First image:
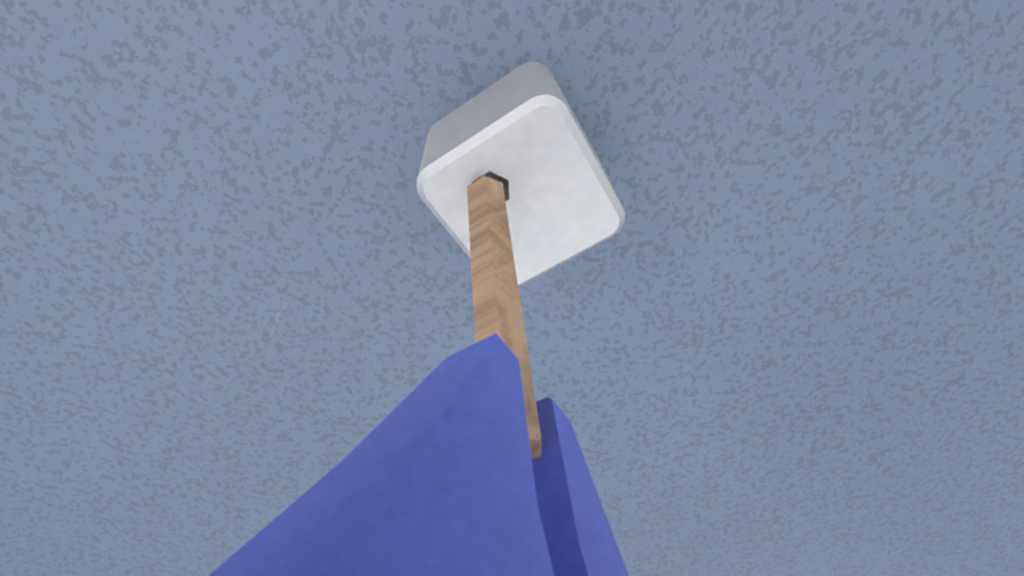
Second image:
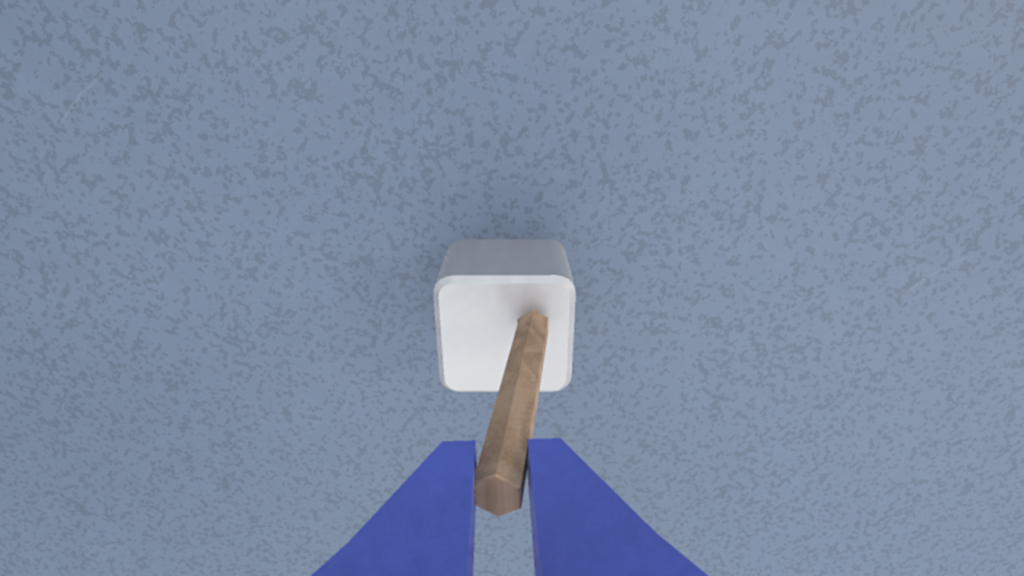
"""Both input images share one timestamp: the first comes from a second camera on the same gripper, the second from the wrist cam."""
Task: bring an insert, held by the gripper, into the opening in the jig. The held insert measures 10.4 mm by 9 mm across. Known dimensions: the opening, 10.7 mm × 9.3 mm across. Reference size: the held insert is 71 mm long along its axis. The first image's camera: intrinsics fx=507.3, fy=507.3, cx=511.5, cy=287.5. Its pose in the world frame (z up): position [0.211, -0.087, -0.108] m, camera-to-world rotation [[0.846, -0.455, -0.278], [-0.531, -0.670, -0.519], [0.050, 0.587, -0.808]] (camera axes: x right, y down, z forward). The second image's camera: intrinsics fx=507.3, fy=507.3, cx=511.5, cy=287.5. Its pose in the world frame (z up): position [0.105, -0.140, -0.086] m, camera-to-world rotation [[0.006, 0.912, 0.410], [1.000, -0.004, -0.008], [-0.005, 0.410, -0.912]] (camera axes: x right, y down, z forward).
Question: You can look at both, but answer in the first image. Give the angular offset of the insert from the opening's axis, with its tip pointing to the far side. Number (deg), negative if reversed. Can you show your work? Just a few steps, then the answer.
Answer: Tip at (485, 192)
30 mm back along its center line: (493, 270)
If it were straight, that would be at (486, 256)
The difference has a component of 15.3 px to the far side
At about 4.03 px/mm, that's 15.3 / 4.03 = 3.8 mm
Its back end leans asin(3.8 / 30) = 7° that way, so its tip points to the near side
Final answer: -7
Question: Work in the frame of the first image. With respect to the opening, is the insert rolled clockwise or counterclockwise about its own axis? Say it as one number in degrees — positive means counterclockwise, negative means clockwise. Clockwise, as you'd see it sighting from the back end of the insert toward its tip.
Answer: 2
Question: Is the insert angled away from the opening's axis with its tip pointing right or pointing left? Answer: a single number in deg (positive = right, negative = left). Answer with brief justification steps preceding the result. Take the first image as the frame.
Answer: Tip at (485, 192)
30 mm back along its center line: (493, 270)
If it were straight, that would be at (486, 256)
The difference has a component of 6.5 px right
At about 4.82 px/mm, that's 6.5 / 4.82 = 1.3 mm
Its back end leans asin(1.3 / 30) = 2° that way, so its tip points left
Final answer: -2
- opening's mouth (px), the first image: (490, 190)
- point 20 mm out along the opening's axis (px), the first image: (492, 229)
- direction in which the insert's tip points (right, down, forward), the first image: [-0.09, -0.68, 0.72]
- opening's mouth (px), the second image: (532, 326)
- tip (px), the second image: (534, 324)
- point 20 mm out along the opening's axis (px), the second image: (534, 360)
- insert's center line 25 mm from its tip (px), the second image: (525, 365)
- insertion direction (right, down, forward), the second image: [0.01, -0.41, 0.91]
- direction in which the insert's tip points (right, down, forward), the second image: [0.14, -0.38, 0.91]
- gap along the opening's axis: 0.8 mm
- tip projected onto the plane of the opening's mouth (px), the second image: (534, 323)
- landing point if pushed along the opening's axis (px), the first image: (485, 191)
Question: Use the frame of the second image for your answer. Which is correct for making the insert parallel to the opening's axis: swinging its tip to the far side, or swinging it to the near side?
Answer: near side
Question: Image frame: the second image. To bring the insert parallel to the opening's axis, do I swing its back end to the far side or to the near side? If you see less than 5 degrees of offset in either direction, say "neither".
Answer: neither
